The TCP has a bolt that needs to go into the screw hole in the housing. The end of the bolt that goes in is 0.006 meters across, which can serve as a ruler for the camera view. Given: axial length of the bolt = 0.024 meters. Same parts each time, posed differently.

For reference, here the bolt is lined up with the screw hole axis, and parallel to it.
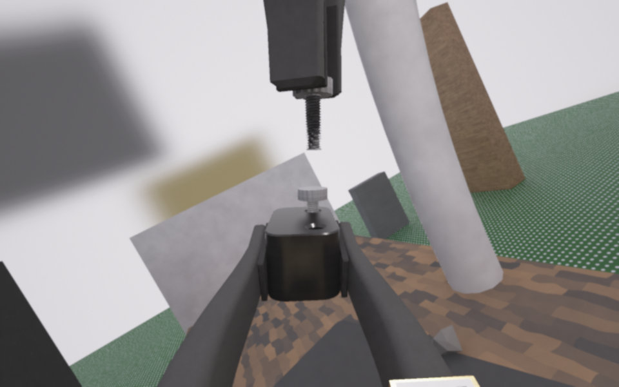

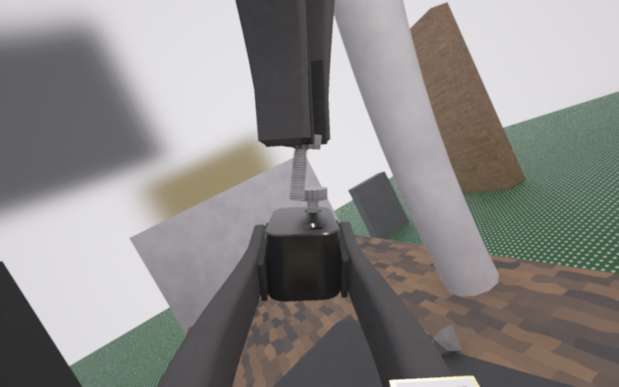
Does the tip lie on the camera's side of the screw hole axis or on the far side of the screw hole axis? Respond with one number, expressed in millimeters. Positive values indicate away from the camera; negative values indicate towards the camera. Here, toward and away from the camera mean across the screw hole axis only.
0.3
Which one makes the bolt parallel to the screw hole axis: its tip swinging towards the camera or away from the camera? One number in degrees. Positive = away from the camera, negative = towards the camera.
-2

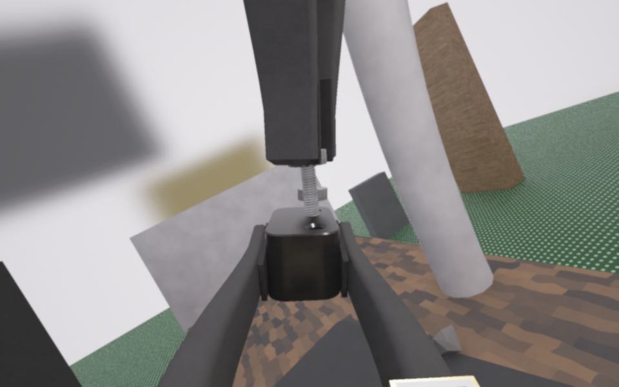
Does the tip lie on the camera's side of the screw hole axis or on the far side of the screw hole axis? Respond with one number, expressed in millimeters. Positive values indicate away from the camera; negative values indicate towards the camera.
0.4
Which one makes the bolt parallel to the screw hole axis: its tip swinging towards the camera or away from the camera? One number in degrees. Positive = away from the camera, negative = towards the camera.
-2

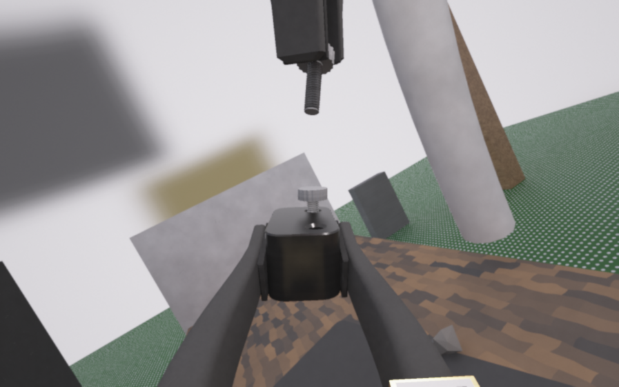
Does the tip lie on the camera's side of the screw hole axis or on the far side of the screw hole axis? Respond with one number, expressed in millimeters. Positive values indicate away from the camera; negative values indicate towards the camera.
3.6
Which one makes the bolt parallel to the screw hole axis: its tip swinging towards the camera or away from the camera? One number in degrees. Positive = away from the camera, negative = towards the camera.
18

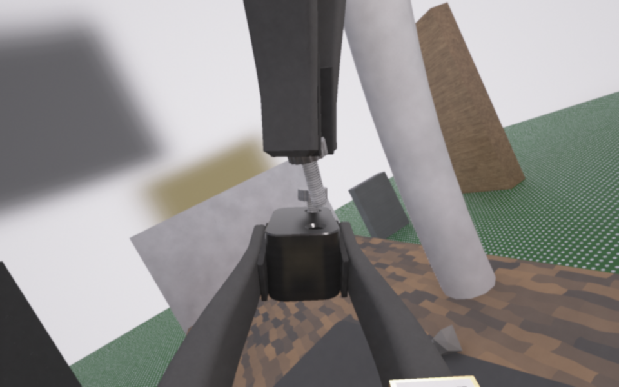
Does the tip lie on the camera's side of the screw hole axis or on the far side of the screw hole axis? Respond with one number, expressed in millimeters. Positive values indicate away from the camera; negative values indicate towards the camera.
1.5
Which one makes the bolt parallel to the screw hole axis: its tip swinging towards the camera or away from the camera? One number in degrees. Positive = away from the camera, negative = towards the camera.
-16

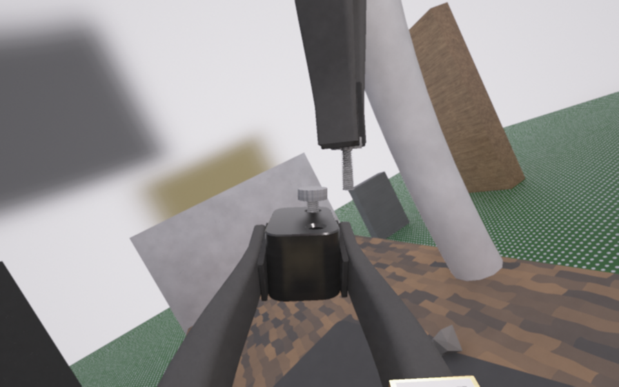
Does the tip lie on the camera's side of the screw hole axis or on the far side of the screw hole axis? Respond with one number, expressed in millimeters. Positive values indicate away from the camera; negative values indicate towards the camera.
30.8
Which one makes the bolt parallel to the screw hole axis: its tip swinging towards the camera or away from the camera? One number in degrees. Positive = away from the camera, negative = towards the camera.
1

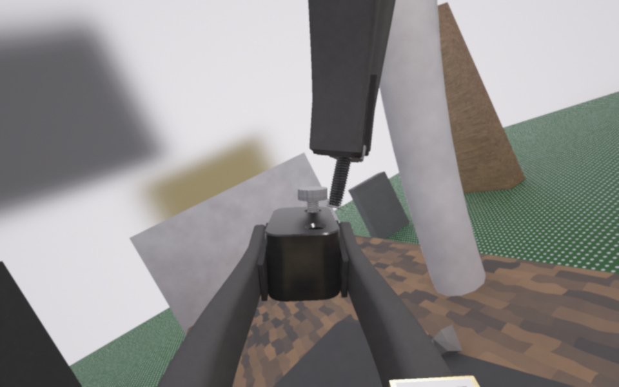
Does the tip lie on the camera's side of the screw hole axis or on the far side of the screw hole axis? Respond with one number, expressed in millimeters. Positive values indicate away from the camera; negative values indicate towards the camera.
-2.3
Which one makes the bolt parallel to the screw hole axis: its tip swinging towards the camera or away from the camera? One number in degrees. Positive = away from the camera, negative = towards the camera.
14

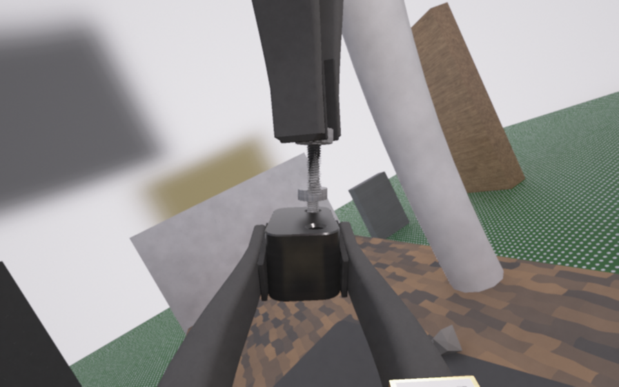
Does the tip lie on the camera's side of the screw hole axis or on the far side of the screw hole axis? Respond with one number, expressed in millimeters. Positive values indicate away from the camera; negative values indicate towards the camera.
1.8
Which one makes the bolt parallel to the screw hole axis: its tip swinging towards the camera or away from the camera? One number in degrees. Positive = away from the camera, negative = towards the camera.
5
